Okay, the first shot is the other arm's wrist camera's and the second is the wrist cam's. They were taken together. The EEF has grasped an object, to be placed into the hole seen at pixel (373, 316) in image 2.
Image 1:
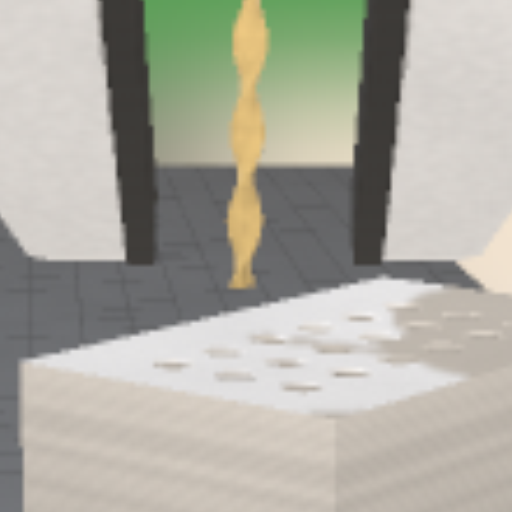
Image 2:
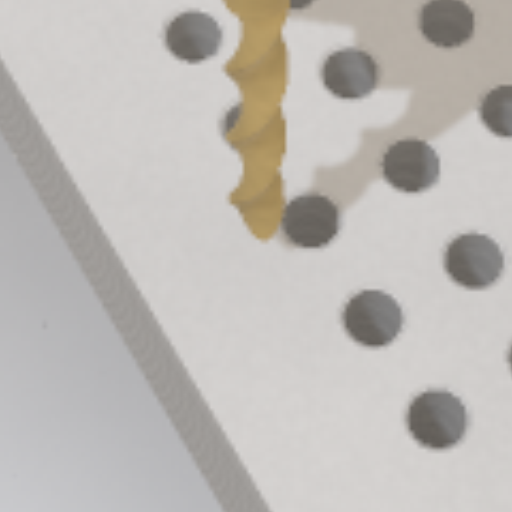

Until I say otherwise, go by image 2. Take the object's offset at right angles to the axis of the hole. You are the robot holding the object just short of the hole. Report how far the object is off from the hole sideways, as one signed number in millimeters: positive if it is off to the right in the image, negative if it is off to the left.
-8.8 mm
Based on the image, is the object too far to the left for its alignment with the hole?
Yes
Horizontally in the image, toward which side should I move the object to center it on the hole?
The right.
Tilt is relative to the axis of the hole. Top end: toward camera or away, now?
away
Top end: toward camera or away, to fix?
toward
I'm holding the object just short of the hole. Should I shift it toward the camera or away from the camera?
I should shift it toward the camera.
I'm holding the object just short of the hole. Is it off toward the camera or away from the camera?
It's off away from the camera.
